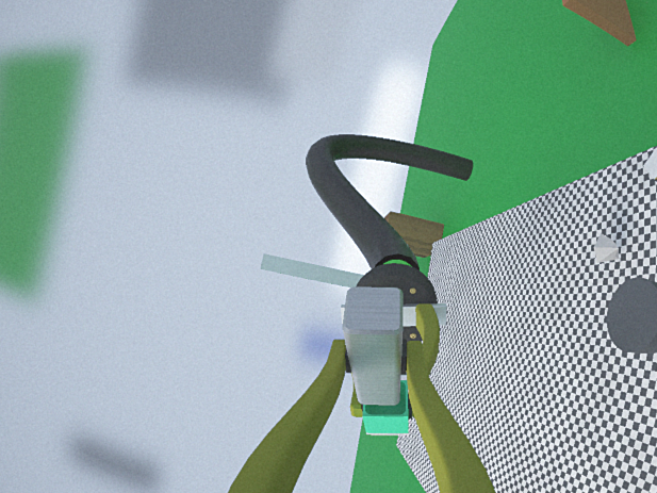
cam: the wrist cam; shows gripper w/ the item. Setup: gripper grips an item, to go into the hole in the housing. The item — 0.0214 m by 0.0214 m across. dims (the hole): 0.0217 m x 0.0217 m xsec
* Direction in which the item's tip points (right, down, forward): [-0.02, 0.69, 0.72]
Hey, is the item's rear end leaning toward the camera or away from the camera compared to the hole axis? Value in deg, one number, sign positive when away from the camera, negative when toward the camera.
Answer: -10
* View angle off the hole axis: 32°
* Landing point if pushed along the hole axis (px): (380, 398)
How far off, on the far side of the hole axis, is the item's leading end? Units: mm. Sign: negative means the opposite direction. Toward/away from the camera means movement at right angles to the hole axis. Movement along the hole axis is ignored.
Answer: -0.2
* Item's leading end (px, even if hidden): (379, 386)
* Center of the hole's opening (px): (385, 397)
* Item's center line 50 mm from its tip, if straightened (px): (371, 321)
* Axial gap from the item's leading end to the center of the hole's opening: 11.8 mm
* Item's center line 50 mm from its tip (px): (375, 337)
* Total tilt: 10°
